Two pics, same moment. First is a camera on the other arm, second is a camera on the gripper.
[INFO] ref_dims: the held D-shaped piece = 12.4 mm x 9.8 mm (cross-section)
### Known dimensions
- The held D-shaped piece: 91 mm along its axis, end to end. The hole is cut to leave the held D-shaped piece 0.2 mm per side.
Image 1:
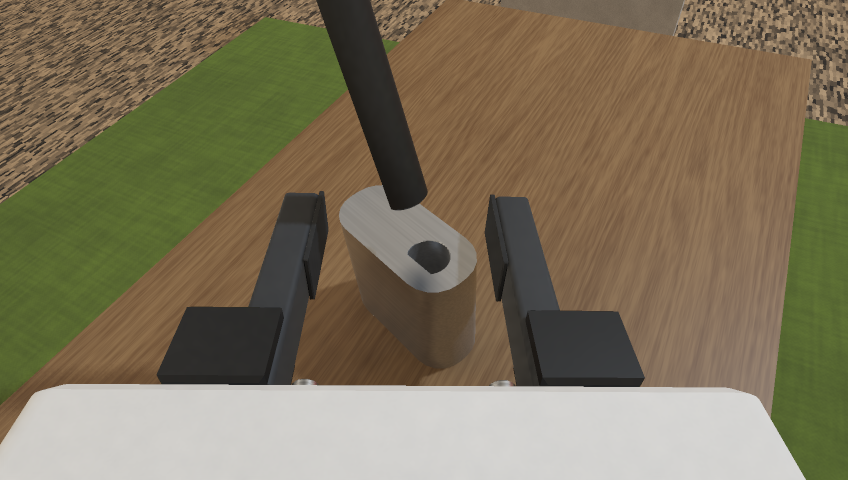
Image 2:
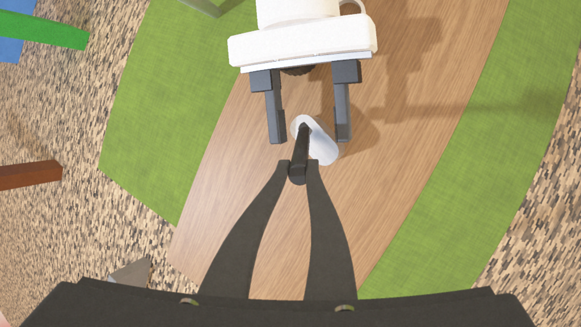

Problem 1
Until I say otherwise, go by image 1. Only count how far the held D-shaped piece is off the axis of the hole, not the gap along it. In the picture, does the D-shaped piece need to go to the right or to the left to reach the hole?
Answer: It needs to go to the right.
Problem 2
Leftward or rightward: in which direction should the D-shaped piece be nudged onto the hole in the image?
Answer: Rightward
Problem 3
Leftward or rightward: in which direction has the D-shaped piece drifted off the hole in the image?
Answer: Leftward
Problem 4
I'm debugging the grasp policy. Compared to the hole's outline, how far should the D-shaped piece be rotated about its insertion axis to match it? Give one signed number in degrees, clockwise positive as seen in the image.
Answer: -43°
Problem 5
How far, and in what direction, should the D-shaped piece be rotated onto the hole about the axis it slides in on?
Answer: 43 degrees counterclockwise
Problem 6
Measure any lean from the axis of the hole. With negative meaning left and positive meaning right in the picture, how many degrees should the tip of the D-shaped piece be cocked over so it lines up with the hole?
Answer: -10°
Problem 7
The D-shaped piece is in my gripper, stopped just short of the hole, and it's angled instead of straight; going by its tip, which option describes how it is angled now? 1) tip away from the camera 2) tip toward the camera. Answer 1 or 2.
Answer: 2
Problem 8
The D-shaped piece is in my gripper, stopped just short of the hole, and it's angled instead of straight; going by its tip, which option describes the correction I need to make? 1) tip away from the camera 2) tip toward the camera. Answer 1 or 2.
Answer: 1
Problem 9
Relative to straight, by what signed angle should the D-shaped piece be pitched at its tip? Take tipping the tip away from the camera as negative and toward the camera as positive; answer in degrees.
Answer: -15°
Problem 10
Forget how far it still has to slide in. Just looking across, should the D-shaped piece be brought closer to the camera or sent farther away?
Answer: closer
